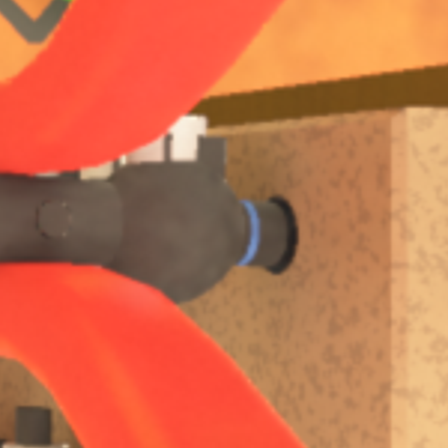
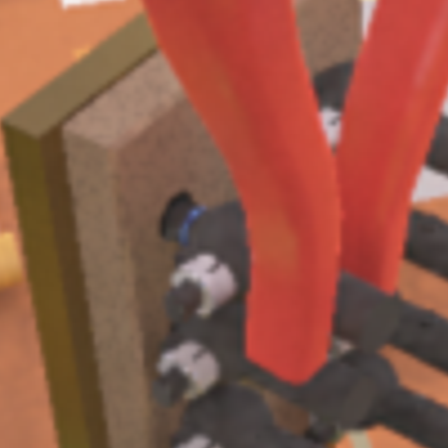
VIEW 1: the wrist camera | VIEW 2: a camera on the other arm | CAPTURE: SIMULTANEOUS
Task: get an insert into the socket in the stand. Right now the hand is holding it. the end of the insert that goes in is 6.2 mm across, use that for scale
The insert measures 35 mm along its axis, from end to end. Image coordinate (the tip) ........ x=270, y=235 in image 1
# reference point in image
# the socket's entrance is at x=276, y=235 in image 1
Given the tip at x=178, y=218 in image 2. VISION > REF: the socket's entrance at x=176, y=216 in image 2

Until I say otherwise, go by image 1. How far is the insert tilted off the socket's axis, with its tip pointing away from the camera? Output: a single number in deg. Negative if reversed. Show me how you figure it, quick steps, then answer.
If it were straight, the insert would be seen about 58° from end-on
It's seen about 58° from end-on
Its rear end leans 58 - 58 = 0°
Final answer: 0
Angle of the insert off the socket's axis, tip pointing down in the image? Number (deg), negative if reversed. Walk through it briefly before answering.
Tip at x=270, y=235
20 mm back along its center line: x=80, y=222
If it were straight, that would be at x=80, y=234
The difference has a component of 12.2 px up in the image
At about 11.06 px/mm, that's 12.2 / 11.06 = 1.1 mm
Its rear end leans asin(1.1 / 20) = 3° that way, so its tip points down in the image
Final answer: 3
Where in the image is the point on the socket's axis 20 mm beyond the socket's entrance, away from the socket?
x=86, y=234
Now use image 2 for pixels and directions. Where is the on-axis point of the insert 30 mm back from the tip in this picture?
x=348, y=308
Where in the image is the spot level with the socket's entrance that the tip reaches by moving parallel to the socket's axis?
x=176, y=217
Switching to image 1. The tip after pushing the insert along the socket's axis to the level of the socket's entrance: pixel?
x=274, y=235
